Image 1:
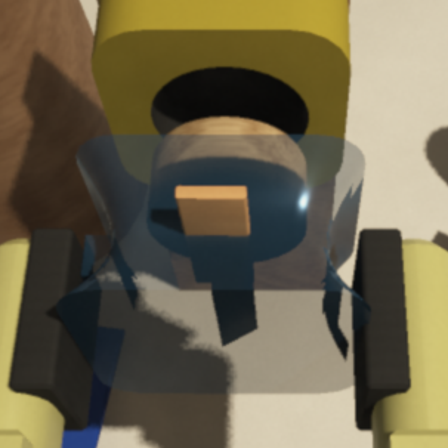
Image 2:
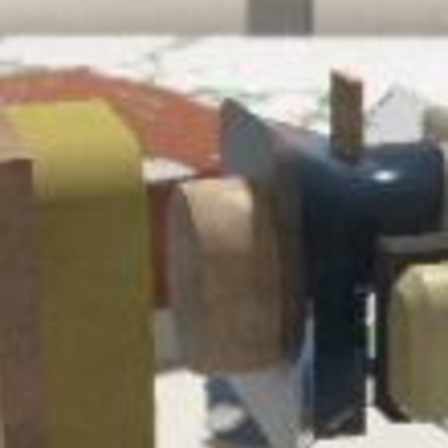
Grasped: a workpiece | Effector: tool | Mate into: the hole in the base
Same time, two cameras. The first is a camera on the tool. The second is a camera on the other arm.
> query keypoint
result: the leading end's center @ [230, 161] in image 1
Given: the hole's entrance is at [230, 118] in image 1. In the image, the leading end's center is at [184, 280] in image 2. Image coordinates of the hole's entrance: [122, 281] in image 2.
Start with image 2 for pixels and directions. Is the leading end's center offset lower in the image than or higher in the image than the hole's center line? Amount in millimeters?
0.6 mm lower
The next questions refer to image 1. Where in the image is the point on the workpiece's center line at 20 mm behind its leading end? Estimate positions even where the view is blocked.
[225, 275]
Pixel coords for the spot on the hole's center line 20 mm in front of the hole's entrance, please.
[226, 227]
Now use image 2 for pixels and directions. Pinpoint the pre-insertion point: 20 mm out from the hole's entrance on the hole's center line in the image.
[282, 267]
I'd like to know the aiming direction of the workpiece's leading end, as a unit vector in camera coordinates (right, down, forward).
[-0.98, 0.09, -0.15]
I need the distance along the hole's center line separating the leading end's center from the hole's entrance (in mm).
7.7
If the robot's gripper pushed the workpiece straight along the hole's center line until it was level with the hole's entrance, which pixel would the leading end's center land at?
[122, 286]
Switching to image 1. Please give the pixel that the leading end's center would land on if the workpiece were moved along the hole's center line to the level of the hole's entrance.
[231, 121]
